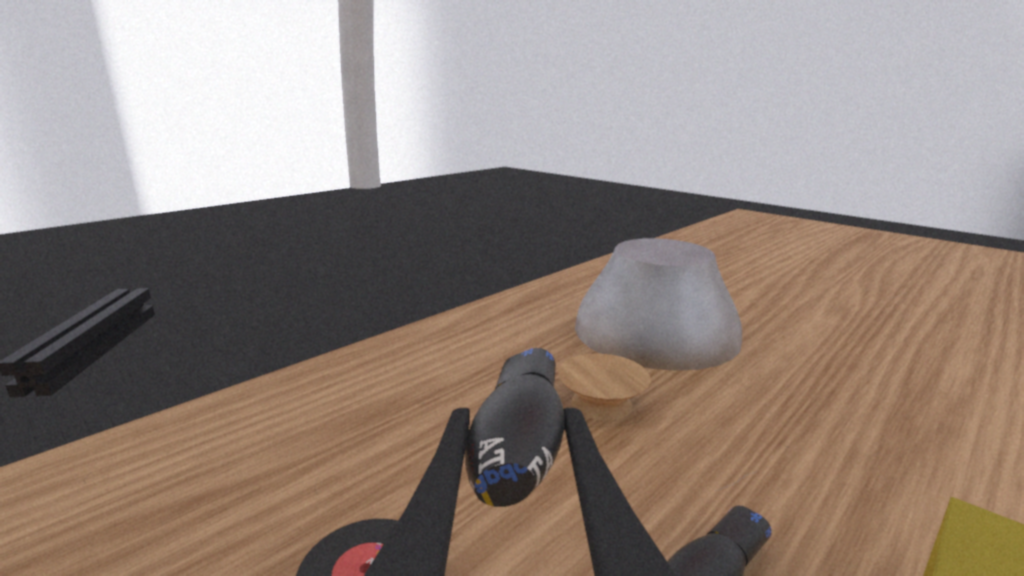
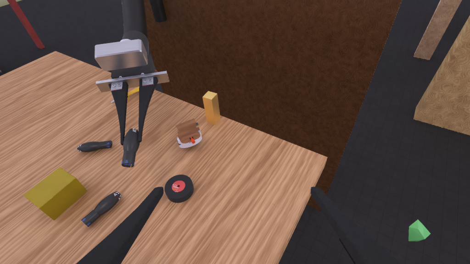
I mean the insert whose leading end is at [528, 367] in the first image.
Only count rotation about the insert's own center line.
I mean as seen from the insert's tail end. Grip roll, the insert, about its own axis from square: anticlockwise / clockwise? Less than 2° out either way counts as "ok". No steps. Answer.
Anticlockwise
